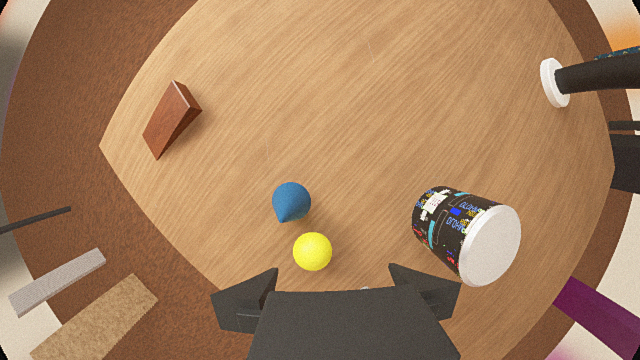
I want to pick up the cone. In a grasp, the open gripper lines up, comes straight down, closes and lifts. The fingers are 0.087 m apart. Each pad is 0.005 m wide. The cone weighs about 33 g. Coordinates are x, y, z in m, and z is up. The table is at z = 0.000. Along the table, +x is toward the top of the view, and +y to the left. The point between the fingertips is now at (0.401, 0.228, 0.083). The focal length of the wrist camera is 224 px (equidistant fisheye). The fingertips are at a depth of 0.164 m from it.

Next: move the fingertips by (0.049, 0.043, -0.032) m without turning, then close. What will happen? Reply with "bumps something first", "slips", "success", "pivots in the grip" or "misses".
misses

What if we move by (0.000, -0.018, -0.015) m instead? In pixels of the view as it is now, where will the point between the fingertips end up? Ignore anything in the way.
(354, 259)

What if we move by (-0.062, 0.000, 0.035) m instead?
(334, 353)

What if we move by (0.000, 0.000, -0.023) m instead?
(332, 255)

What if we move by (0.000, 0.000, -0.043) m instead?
(331, 247)
